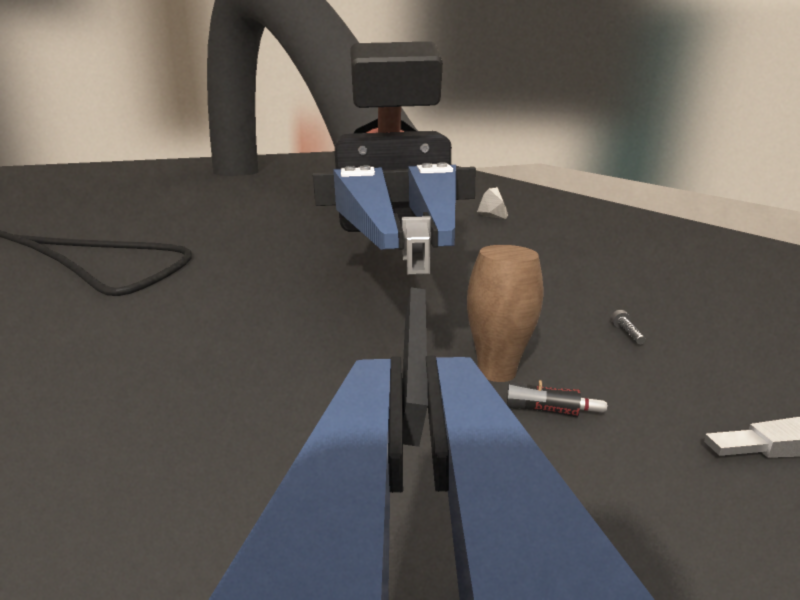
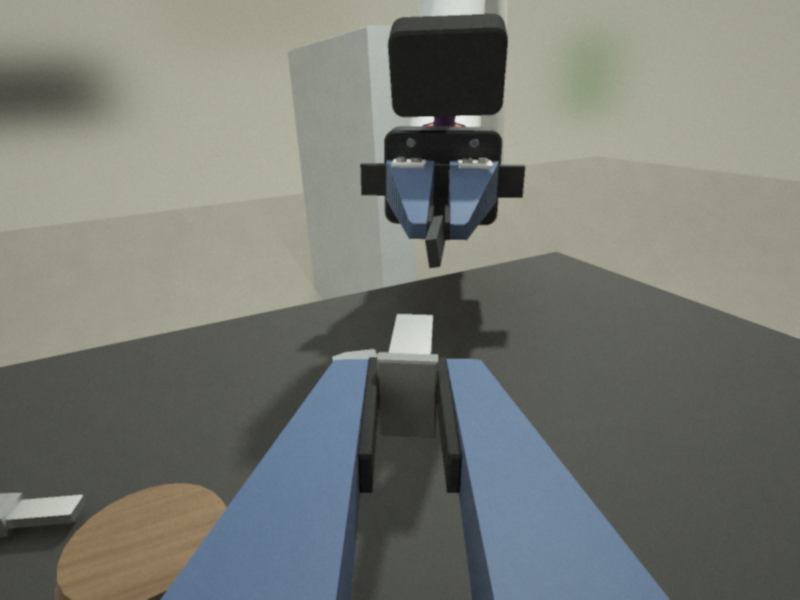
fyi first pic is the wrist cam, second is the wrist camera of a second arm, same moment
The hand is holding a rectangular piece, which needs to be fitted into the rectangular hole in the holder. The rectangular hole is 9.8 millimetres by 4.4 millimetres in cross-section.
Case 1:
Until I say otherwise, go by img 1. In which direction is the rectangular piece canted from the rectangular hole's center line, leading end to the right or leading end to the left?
Right
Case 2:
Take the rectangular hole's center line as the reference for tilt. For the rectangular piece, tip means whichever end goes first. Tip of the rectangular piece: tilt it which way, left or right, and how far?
2° to the left
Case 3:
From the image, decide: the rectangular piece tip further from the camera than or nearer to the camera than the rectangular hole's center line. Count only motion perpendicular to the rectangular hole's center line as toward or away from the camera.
Nearer
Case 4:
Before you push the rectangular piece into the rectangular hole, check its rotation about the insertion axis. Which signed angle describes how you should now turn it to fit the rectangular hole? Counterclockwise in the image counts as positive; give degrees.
+10°
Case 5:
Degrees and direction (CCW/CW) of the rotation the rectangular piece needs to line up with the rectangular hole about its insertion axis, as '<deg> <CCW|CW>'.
10 CCW
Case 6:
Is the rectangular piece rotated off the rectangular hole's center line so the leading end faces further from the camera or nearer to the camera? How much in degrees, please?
4° nearer
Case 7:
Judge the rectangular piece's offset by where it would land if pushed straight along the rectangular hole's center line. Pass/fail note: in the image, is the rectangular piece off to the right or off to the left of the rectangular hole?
Off to the left
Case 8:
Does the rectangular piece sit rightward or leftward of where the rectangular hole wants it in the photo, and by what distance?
Leftward, 2 mm
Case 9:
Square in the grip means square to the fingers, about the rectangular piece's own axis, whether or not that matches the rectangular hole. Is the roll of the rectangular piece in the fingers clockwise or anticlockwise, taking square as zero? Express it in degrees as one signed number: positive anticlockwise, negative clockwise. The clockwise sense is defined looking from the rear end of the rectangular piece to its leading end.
-10
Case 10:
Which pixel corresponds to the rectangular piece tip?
(415, 304)
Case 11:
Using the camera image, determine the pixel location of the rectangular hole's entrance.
(418, 256)
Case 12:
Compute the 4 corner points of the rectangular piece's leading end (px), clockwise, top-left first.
(410, 287), (425, 289), (419, 321), (405, 319)
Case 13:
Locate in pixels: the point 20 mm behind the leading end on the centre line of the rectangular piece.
(414, 347)
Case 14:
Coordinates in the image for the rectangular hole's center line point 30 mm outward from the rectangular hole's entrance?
(422, 288)
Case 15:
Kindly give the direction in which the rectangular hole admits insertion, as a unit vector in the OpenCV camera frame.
[0.00, -0.38, 0.93]
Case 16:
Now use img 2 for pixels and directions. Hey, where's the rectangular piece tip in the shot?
(432, 253)
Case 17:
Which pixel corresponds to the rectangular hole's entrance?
(414, 341)
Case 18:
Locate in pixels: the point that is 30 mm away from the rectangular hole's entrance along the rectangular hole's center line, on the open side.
(421, 292)
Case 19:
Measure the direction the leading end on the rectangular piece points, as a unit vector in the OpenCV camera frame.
[-0.12, 0.31, -0.94]
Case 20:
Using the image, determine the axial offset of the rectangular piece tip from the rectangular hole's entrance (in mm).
52
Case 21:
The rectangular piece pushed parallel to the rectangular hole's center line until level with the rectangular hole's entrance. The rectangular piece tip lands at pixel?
(426, 324)
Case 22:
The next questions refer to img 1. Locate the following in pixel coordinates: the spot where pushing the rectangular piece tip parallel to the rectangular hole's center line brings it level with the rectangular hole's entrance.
(410, 244)
